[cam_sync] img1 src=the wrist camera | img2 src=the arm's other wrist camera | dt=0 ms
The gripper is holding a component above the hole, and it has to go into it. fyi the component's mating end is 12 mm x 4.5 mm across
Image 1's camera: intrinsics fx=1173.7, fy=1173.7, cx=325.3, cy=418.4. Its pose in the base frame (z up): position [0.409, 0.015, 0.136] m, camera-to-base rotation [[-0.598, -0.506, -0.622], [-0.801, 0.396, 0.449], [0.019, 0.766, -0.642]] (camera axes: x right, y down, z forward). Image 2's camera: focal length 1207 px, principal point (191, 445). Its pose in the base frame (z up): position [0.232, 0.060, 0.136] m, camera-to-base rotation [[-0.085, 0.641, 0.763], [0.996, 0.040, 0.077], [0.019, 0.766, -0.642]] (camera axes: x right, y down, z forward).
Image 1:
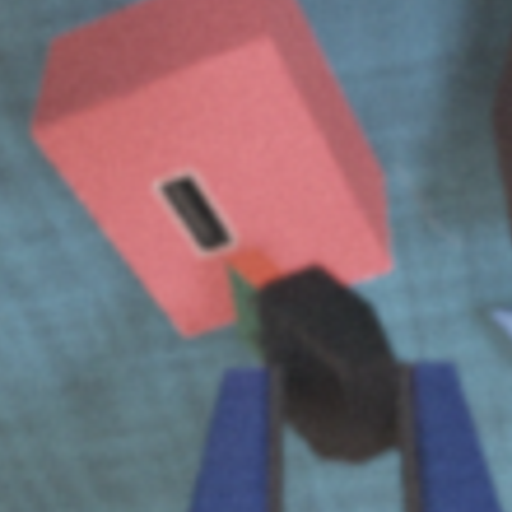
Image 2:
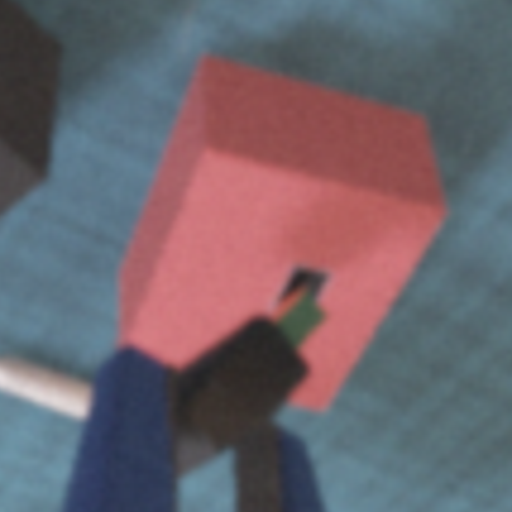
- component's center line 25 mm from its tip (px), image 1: (354, 392)
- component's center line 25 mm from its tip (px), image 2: (183, 433)

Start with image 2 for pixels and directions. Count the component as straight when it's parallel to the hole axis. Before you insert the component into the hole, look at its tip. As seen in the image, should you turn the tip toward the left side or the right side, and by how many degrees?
The left side, 29 degrees

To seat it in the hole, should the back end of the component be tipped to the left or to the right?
right

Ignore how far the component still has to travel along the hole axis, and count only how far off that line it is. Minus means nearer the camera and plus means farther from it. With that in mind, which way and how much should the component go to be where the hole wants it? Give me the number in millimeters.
+7.2 mm

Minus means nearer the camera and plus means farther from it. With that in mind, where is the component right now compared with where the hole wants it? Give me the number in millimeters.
-7.2 mm
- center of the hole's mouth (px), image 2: (295, 303)
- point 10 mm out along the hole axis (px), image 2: (300, 358)
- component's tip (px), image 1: (246, 293)
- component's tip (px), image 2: (286, 323)

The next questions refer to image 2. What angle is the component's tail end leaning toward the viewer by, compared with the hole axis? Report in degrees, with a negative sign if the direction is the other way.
16

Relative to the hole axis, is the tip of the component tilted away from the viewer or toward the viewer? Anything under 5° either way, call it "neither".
away

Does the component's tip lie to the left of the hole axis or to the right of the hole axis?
left

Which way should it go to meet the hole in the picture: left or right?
Right
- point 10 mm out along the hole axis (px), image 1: (192, 268)
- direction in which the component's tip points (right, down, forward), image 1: [-0.51, -0.50, 0.69]

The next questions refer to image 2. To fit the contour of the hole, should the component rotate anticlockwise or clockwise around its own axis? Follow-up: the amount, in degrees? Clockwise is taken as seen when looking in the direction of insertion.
anticlockwise, 22°

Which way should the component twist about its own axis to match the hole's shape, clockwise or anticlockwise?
anticlockwise
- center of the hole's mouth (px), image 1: (197, 214)
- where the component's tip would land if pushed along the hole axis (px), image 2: (280, 263)
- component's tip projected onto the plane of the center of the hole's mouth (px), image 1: (248, 235)
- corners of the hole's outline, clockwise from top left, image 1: (155, 185), (191, 171), (237, 242), (202, 254)

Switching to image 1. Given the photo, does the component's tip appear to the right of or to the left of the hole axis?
right
